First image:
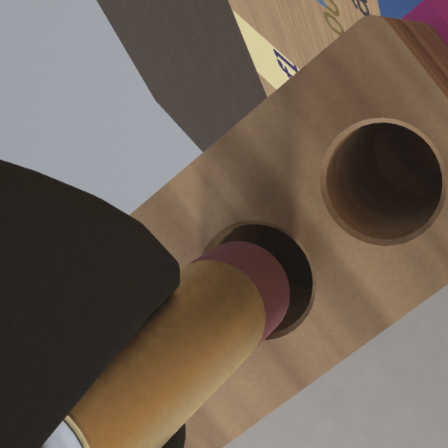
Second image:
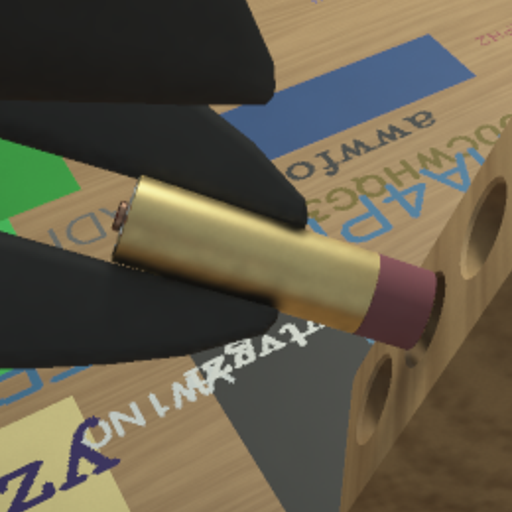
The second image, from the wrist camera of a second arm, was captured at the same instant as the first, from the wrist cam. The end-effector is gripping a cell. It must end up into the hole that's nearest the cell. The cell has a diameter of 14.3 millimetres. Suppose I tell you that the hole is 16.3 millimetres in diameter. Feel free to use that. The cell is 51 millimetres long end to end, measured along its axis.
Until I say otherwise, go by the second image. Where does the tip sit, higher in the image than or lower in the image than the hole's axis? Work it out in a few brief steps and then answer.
Tip at (421, 311), hole at (424, 319)
Gap along the axis ≈ 1.4 mm
Pushed straight in, it lands at (428, 313)
Its miss has a component of 6.6 px up in the image
Scale that way ≈ 5.77 px/mm
Offset = 6.6 / 5.77 = 1.1 mm
=> higher
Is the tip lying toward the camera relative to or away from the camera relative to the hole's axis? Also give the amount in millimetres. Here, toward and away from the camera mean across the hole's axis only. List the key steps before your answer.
The second image: tip at (421, 311), hole at (424, 319)
The first image: tip at (242, 289), hole at (256, 280)
Let g be the gap along the axis, d the offset away from the second image's camera, and s the offset downward in the second image
s ≈ -1.1 mm
In the second image it looks 1.0 mm out along the axis: 0.96 g + 0.27 d = 1.0
In the first image it looks 2.3 mm out along the axis: 0.44 g - 0.61 d - 0.66 s = 2.3
Solving: g = 1.5 mm, d = -1.5 mm
=> toward, 1.5 mm
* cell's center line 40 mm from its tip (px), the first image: (86, 416)
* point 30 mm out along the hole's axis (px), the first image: (158, 361)
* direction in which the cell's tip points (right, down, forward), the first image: [0.19, -0.13, 0.97]
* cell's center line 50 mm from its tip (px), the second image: (124, 217)
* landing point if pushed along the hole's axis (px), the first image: (246, 286)
